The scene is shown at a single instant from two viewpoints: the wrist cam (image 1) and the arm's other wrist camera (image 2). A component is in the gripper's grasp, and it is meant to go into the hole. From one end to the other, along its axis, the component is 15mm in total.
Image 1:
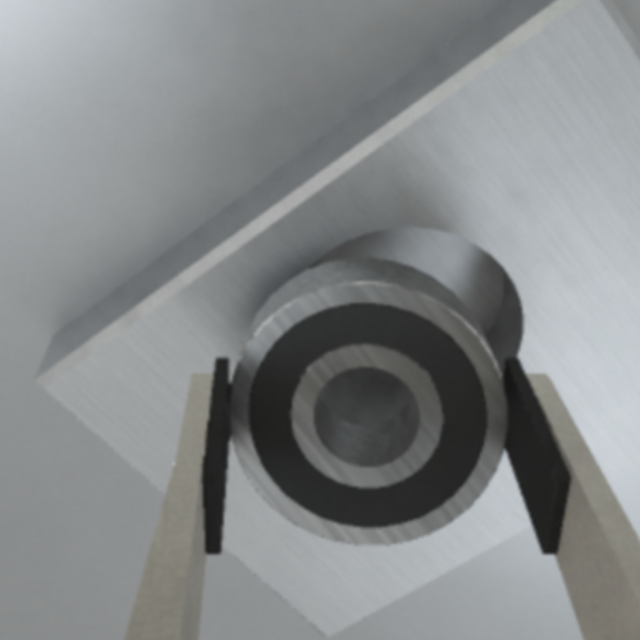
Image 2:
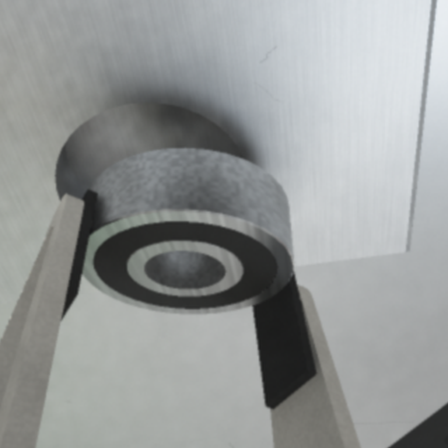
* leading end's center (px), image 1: (364, 380)
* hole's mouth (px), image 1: (401, 334)
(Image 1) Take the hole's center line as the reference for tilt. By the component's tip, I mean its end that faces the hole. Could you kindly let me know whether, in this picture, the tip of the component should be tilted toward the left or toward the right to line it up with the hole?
The tip should be tilted toward the left.
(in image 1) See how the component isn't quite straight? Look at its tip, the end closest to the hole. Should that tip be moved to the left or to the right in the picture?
Left
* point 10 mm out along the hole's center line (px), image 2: (149, 214)
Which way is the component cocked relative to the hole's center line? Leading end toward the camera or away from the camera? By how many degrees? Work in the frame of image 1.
away, 15.4°
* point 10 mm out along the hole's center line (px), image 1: (409, 368)
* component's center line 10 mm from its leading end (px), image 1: (365, 404)
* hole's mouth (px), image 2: (151, 187)
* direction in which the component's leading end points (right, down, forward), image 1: [0.09, -0.14, 0.99]
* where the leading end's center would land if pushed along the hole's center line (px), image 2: (187, 189)
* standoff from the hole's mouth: 8.9 mm
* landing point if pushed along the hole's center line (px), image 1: (359, 350)
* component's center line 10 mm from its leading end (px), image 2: (185, 252)
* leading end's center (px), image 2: (187, 213)
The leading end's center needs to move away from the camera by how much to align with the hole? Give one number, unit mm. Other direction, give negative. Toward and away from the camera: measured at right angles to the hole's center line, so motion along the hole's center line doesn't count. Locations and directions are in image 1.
-1.8
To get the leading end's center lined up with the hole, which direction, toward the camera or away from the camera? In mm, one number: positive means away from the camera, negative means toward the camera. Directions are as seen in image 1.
-1.8
